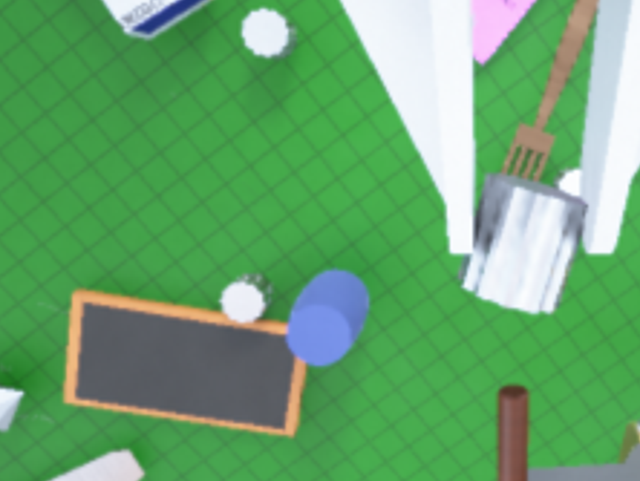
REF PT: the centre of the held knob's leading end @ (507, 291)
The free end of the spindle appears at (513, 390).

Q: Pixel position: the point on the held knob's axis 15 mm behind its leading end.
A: (530, 217)
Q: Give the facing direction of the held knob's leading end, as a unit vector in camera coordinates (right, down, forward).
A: [-0.27, 0.94, 0.22]
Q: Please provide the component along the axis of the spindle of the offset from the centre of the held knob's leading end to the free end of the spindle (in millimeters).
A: 21.3
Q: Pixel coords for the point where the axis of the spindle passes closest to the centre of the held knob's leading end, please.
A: (515, 290)
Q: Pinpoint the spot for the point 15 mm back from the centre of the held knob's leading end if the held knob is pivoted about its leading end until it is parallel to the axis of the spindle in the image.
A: (508, 215)
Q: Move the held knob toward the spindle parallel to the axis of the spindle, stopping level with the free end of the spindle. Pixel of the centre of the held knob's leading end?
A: (506, 391)
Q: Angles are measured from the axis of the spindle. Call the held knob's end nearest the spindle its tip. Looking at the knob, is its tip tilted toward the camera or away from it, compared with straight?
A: toward
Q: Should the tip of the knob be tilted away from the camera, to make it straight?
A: Yes
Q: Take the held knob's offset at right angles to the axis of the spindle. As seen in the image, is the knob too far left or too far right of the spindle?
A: Too far left
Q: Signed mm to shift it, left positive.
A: -1.4 mm
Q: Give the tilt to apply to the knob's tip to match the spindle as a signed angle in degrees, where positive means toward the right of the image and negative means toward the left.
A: +16°
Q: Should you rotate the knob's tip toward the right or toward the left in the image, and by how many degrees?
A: Toward the right, 16°
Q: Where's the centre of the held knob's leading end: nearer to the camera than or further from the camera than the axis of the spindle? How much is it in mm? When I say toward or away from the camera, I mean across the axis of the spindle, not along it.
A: 0.6 mm nearer
